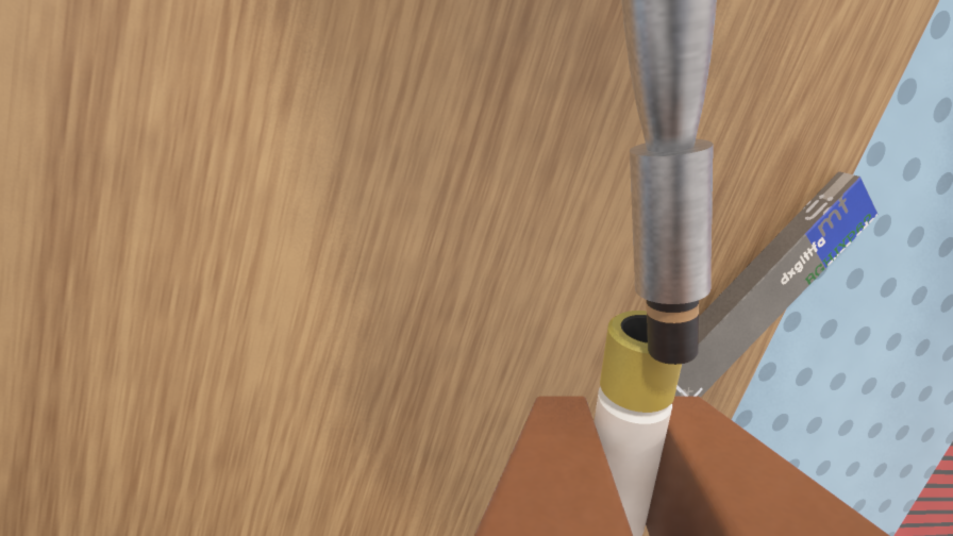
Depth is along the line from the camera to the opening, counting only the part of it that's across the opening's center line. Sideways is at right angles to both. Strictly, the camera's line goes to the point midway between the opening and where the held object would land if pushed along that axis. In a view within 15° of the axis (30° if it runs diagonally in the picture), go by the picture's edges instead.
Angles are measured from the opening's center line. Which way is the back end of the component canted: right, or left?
It's canted left.
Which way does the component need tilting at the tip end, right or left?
Left
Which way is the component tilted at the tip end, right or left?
Right
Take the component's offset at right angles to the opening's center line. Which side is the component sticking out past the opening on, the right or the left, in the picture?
right
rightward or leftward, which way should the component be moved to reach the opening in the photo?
leftward
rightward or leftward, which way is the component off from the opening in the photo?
rightward
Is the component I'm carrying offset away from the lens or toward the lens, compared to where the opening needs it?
It's offset toward the lens.
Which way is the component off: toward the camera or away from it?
Toward the camera, 4.3 mm.
